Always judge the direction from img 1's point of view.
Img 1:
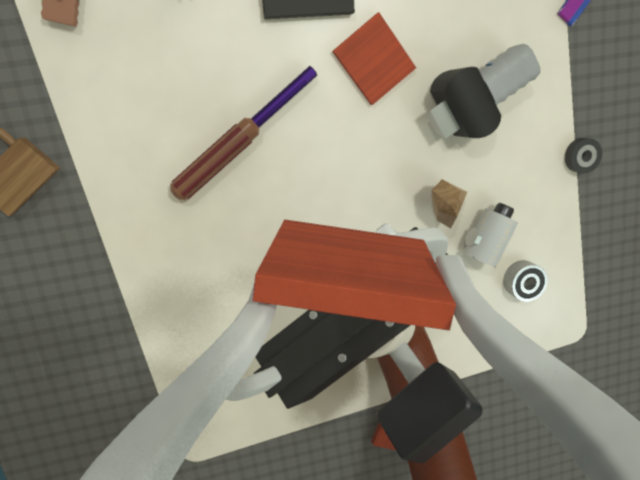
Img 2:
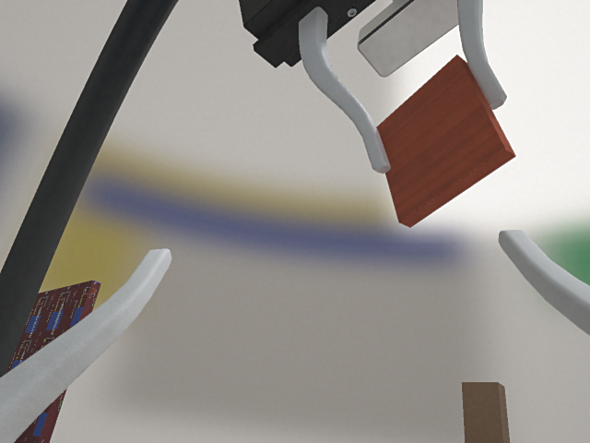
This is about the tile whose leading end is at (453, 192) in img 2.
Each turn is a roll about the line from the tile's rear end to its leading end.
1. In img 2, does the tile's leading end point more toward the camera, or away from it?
toward
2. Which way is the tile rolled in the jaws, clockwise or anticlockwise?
clockwise
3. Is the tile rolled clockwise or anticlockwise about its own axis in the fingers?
clockwise
